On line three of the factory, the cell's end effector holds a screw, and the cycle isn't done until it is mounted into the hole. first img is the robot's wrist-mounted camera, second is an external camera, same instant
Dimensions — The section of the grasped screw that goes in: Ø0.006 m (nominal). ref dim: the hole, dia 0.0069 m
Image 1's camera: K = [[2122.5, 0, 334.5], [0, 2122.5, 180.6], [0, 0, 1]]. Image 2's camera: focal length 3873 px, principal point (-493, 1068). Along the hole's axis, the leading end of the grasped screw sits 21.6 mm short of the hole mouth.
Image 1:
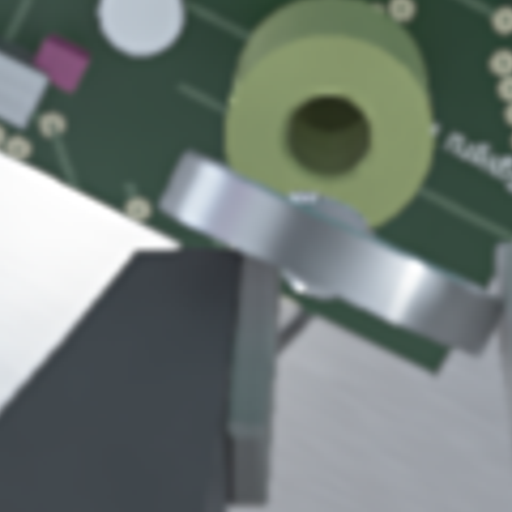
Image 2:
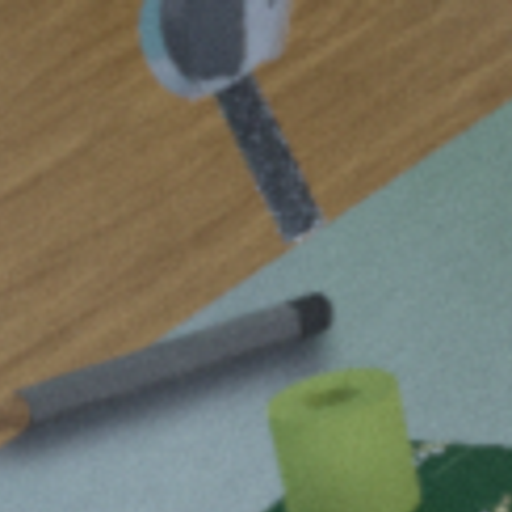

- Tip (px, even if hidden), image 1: (304, 234)
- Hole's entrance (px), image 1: (329, 137)
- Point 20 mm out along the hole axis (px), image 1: (325, 210)
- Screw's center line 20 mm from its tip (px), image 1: (324, 247)
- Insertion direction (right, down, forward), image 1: [0.01, -0.28, 0.96]
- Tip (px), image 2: (305, 232)
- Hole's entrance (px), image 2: (331, 394)
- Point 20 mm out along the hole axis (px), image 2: (300, 242)
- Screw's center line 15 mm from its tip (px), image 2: (251, 122)
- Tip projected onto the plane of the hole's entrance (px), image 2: (339, 397)
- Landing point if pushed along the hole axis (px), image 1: (310, 151)
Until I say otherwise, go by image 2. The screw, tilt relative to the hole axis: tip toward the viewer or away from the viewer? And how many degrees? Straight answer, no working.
8° toward
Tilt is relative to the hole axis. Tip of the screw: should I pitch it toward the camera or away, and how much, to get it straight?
Away, 8°
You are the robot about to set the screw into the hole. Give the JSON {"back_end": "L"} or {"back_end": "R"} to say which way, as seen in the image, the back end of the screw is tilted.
{"back_end": "L"}
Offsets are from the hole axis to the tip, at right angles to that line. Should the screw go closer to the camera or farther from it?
Farther
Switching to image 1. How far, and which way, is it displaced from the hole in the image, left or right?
1.4 mm left
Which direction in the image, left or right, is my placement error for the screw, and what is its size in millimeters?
Left, 1.4 mm
